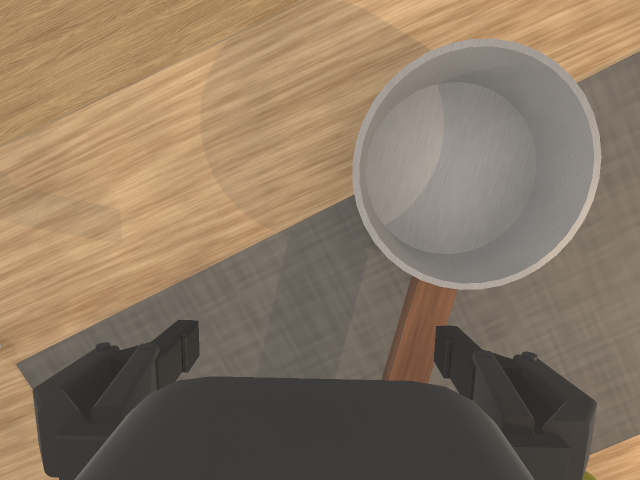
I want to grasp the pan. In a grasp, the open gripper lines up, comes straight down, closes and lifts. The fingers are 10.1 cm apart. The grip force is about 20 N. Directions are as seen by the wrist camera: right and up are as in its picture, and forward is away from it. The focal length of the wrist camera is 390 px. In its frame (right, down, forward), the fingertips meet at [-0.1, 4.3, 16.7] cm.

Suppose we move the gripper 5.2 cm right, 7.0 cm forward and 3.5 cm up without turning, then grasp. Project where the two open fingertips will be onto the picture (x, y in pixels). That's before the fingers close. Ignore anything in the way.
[320, 252] and [486, 255]

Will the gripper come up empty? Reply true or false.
true

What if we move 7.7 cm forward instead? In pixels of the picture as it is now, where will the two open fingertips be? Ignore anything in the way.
[237, 307] and [398, 310]
